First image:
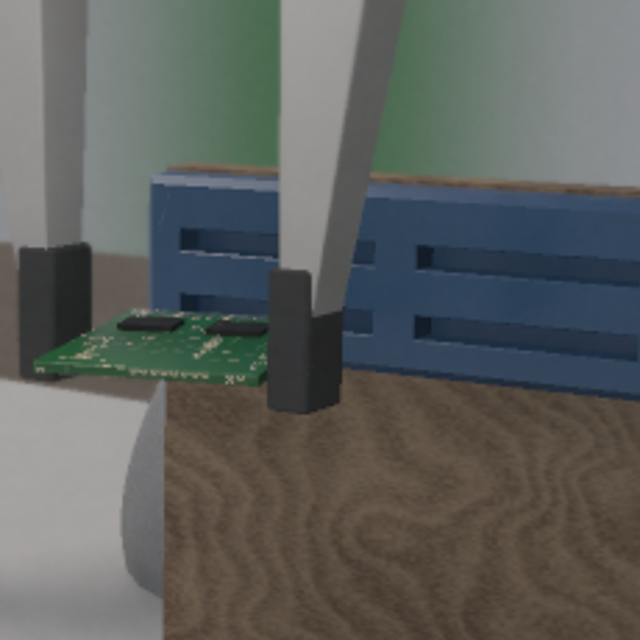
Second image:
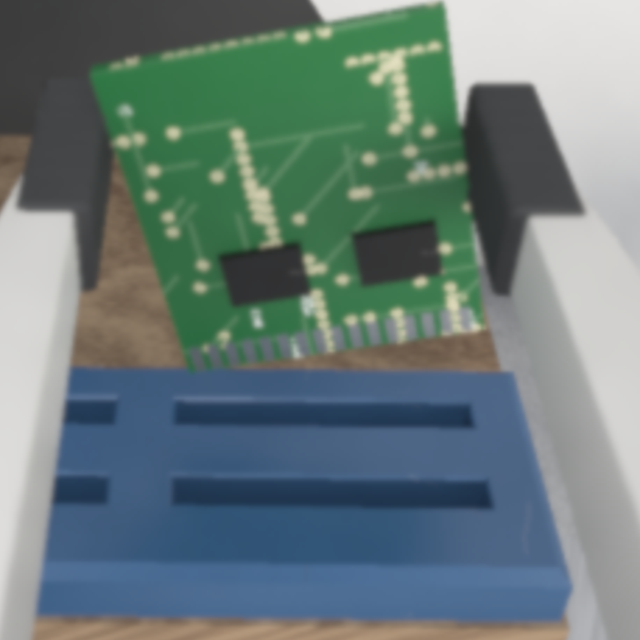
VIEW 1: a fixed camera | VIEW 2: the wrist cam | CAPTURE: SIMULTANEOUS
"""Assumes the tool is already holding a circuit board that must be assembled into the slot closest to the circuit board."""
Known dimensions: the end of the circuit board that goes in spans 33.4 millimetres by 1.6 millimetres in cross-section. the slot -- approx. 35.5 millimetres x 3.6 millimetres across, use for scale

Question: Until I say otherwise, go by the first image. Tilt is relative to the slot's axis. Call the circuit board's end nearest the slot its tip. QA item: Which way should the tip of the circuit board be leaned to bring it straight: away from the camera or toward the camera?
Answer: The tip should be leaned 12° toward the camera.
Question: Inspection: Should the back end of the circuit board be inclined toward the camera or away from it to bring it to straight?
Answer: The back end should be inclined 12° away from the camera.
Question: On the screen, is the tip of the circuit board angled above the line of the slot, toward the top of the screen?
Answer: Yes
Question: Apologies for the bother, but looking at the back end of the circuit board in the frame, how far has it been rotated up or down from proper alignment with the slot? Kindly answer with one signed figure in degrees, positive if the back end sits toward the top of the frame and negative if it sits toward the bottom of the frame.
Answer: -6°
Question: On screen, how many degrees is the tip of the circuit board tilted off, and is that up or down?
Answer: 6°, up
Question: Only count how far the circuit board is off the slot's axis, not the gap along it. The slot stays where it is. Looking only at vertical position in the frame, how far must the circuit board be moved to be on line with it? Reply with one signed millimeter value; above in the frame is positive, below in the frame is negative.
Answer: -1 mm
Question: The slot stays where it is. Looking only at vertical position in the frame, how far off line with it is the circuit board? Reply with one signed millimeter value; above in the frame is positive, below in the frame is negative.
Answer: +1 mm
